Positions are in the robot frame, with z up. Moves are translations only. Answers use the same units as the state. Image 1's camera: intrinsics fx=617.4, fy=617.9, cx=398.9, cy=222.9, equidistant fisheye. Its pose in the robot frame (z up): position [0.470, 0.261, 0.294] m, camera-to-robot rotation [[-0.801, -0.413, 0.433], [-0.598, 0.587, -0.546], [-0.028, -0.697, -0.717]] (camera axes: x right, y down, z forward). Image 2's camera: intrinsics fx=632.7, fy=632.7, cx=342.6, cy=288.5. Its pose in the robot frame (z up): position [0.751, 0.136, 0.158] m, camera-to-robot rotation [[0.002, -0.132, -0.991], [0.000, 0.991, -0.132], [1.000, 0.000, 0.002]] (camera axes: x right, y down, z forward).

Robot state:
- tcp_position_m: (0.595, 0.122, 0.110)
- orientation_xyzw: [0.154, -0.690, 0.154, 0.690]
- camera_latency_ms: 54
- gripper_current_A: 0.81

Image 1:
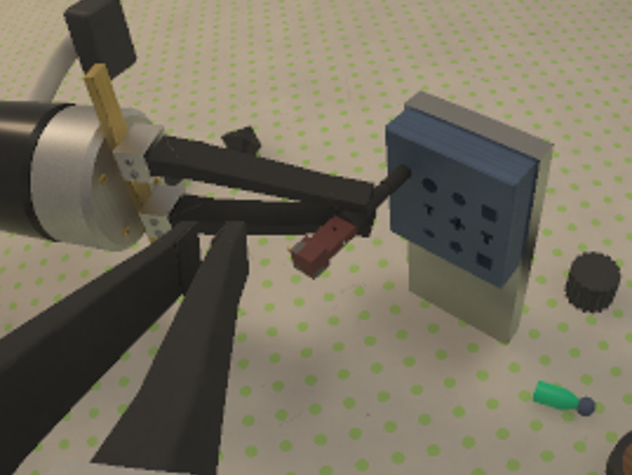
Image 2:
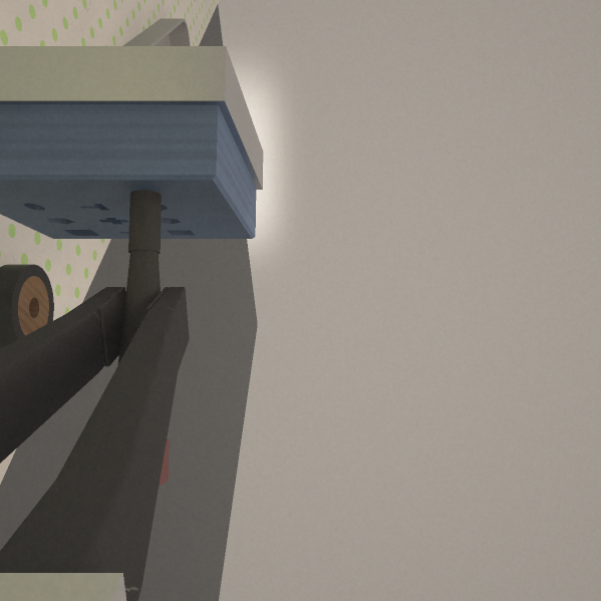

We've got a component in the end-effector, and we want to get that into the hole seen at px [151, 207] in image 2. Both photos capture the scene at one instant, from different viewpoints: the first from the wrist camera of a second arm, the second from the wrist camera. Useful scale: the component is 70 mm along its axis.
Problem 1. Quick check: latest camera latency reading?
54 ms

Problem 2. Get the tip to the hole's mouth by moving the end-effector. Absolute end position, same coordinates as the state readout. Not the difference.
(0.582, 0.122, 0.108)

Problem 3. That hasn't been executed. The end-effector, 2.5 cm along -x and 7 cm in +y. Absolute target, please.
(0.570, 0.192, 0.110)
